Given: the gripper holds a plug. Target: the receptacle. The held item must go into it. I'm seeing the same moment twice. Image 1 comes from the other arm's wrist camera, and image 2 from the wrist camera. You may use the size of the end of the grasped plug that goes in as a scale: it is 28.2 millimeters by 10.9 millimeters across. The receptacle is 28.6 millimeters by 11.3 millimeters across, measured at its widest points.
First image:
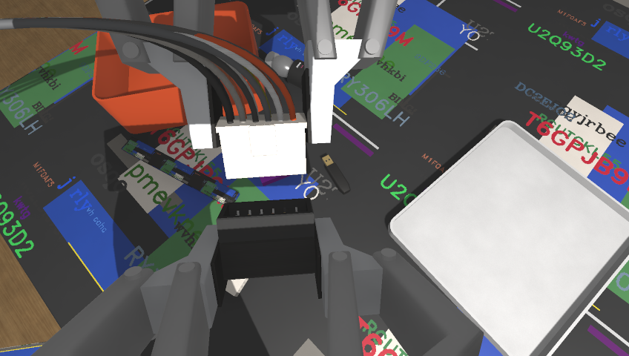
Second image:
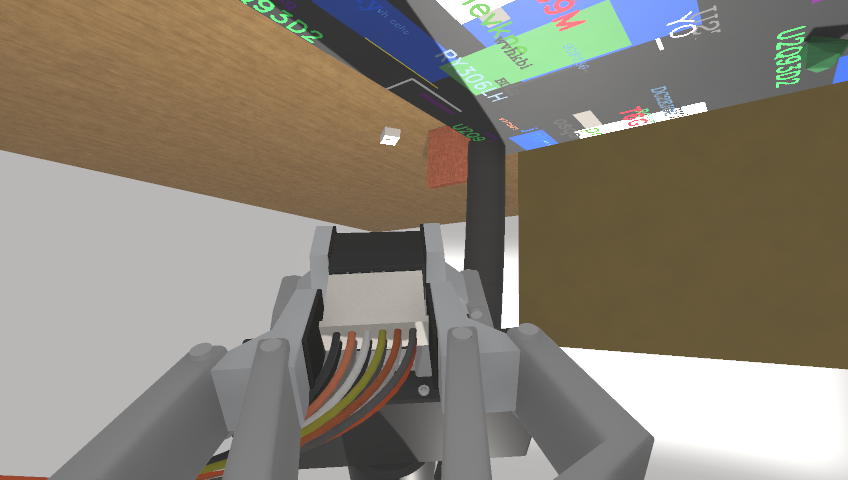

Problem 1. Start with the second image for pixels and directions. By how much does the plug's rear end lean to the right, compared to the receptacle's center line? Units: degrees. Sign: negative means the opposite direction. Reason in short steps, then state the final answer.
Leading end at (376, 283)
10 mm back along its center line: (376, 309)
If it were straight, that would be at (376, 304)
The difference has a component of 0.5 px to the right
At about 3.42 px/mm, that's 0.5 / 3.42 = 0.1 mm
Its rear end leans asin(0.1 / 10) = 1° that way, so its leading end points to the left
=> 1
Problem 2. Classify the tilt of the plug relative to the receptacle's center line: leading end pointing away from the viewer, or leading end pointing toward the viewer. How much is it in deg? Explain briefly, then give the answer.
Leading end at (376, 283)
10 mm back along its center line: (376, 309)
If it were straight, that would be at (376, 304)
The difference has a component of 5.1 px away from the viewer
At about 2.63 px/mm, that's 5.1 / 2.63 = 1.9 mm
Its rear end leans asin(1.9 / 10) = 11° that way, so its leading end points toward the viewer
=> 11 degrees toward
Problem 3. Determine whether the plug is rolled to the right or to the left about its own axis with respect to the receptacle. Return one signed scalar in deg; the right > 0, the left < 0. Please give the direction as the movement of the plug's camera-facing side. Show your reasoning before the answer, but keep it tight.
Across its leading end, its midline runs from (331, 286) to (422, 281)
Matched to the receptacle, that would run from (331, 285) to (422, 282)
So it's rolled about 1° to the left
=> -1
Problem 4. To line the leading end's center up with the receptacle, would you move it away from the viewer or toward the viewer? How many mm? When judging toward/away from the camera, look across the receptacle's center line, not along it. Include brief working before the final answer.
The second image: leading end at (376, 283), receptacle at (377, 284)
The first image: leading end at (267, 170), receptacle at (266, 207)
Let g be the gap along the axis, d the offset away from the second image's camera, and s the offset to the right in the second image
s ≈ -0.3 mm
In the second image it looks -0.2 mm out along the axis: 0.61 g + 0.79 d = -0.2
In the first image it looks 13.8 mm out along the axis: 0.93 g - 0.36 d - 0.06 s = 13.8
Solving: g = 11.3 mm, d = -9.0 mm
=> 9.0 mm away
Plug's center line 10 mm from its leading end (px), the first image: (264, 145)
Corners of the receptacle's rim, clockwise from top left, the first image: (228, 204), (305, 199), (307, 211), (222, 216)
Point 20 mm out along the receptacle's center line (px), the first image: (262, 152)
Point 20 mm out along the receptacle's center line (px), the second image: (376, 324)
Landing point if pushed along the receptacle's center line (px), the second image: (377, 263)
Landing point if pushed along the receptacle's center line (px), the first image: (269, 198)
